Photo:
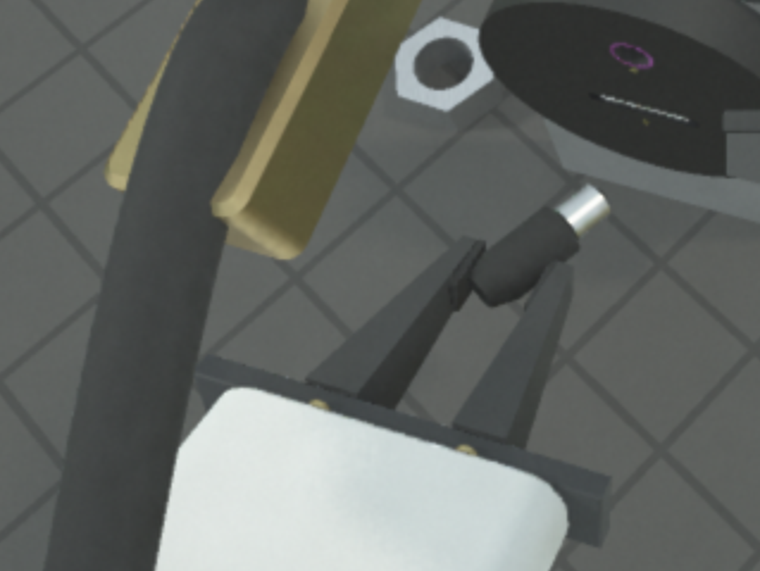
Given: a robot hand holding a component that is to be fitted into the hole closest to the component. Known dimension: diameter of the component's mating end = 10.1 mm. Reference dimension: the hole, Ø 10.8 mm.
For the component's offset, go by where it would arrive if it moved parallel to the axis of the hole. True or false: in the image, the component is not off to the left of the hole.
True
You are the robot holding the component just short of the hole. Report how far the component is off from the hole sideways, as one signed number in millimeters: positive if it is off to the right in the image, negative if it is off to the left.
+6.5 mm
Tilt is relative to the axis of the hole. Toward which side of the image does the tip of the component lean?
Right
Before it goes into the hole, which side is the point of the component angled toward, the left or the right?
It's angled toward the right.
